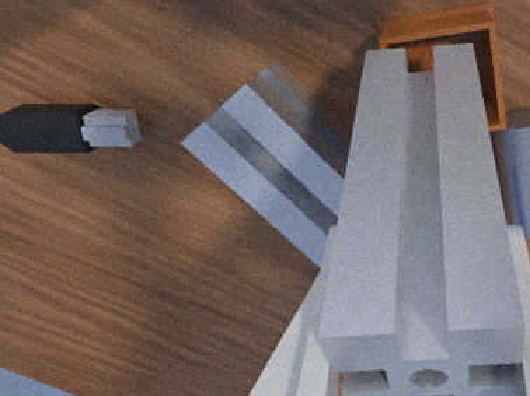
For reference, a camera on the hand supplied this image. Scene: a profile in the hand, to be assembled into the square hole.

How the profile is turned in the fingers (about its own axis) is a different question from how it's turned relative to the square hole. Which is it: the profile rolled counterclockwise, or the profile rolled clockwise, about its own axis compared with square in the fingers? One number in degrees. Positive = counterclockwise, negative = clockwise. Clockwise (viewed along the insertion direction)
+4
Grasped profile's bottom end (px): [423, 90]
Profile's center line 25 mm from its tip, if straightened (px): [422, 121]
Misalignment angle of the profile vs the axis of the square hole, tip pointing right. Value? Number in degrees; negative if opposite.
0
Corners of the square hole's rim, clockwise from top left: [385, 44], [488, 28], [500, 124], [403, 138]
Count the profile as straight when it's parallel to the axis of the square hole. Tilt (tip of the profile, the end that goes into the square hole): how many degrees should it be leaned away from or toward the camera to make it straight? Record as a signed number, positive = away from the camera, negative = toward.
17°
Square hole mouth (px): [444, 85]
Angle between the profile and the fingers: 7°
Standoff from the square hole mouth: 4.7 mm
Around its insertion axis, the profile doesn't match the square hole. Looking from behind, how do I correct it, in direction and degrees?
Counter-clockwise by 5°
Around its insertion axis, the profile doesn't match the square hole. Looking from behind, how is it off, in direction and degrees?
Clockwise by 5°
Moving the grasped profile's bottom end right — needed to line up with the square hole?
Yes
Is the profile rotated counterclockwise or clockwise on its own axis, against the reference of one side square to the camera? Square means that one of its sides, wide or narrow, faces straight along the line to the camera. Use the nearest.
Counterclockwise
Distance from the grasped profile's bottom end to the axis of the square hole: 6.6 mm
